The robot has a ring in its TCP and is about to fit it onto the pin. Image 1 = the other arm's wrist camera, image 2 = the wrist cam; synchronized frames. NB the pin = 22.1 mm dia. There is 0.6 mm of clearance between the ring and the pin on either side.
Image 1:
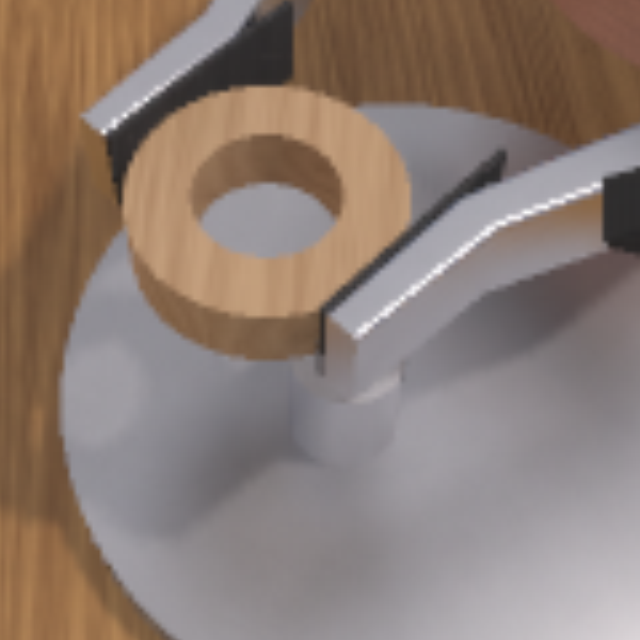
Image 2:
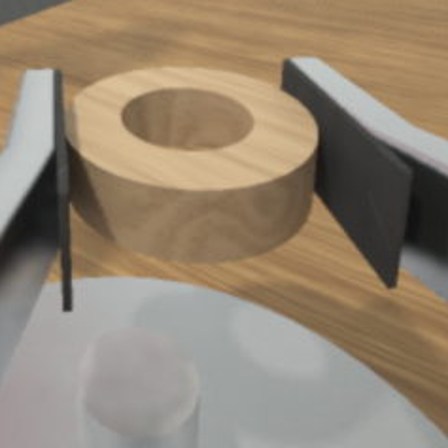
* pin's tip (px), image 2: (137,376)
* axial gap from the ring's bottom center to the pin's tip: 34 mm
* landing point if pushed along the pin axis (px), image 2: (181,330)
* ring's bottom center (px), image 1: (267,241)
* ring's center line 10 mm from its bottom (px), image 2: (185,129)
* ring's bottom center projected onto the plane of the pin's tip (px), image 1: (271,348)
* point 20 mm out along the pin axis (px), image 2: (138,284)
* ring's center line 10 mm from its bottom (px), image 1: (267,204)
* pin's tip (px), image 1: (347,349)
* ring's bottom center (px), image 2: (185,178)
